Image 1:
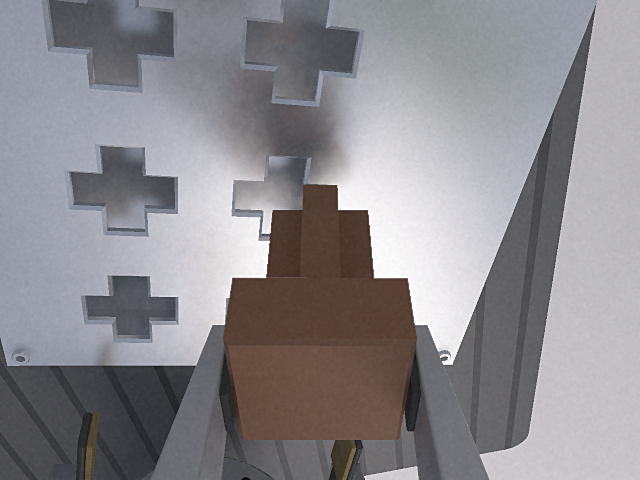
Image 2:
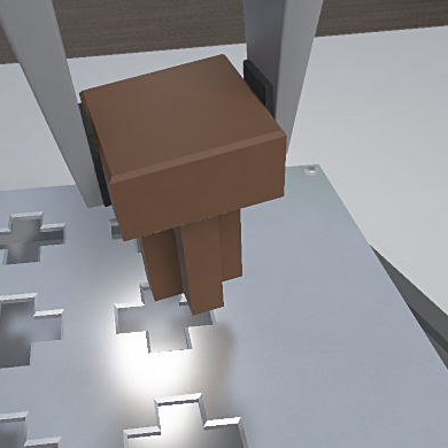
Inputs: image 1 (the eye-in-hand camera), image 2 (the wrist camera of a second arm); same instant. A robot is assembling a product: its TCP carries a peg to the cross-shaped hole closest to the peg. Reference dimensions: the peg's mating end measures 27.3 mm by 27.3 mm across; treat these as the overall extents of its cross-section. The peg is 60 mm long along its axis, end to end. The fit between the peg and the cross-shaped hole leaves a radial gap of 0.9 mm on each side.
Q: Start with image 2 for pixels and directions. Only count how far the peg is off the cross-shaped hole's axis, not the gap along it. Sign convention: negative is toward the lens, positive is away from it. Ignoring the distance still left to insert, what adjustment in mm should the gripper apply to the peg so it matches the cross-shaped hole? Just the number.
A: -3

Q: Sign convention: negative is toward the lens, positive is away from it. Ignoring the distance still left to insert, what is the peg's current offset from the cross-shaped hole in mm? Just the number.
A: 3

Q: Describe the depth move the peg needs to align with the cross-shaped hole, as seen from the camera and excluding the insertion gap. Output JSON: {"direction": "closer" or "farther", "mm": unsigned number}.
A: {"direction": "closer", "mm": 3}

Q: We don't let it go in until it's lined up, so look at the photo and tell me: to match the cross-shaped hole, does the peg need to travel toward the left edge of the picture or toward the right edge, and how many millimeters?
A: Toward the left edge, 9 mm

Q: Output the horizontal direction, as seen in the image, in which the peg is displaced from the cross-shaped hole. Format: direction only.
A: right

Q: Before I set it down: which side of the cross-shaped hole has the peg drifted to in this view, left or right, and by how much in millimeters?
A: Right, 9 millimeters

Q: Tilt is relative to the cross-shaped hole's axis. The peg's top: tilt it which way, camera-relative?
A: Away from the camera.

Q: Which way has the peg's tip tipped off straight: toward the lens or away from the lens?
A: Away from the lens, by 7°.

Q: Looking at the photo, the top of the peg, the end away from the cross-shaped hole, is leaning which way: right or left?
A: left

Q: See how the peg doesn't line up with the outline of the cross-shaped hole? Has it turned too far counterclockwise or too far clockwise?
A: counterclockwise

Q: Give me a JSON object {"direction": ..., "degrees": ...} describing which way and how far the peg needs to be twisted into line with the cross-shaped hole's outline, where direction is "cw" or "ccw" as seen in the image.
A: {"direction": "cw", "degrees": 8}
